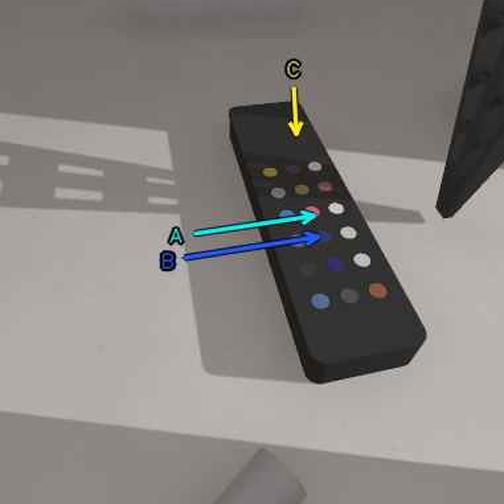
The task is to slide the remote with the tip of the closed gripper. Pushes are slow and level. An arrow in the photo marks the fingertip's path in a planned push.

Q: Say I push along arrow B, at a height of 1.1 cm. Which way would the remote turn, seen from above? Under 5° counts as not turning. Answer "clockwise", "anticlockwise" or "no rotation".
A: anticlockwise
